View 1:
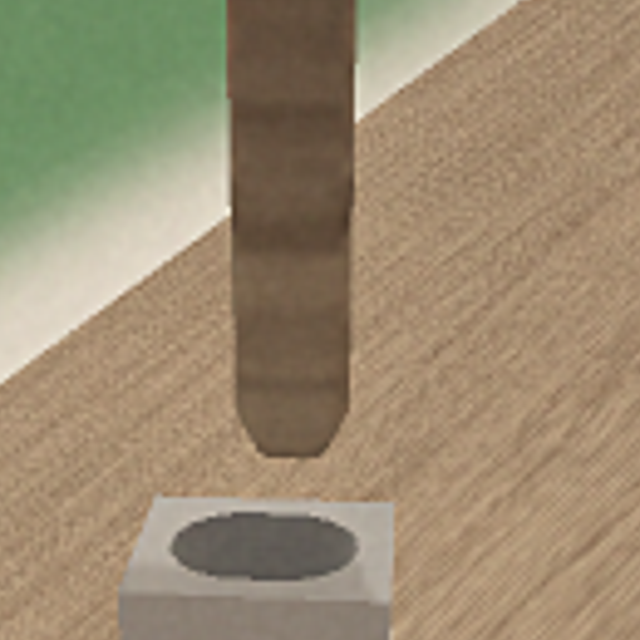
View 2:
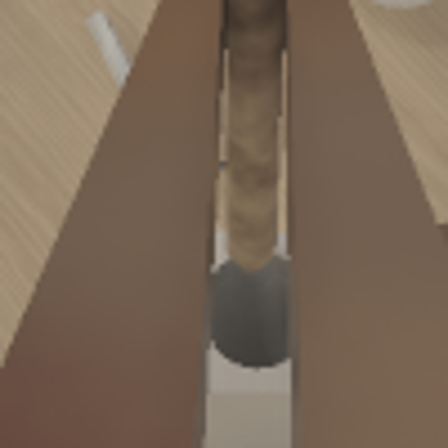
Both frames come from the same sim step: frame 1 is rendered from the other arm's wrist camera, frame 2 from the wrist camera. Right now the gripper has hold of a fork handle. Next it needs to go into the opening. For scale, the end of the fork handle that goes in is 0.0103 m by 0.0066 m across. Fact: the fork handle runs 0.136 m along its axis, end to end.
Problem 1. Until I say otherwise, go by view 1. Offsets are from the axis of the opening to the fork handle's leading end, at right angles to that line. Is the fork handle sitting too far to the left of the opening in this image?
No
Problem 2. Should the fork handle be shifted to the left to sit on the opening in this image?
Yes
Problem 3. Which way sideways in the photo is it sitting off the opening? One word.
right
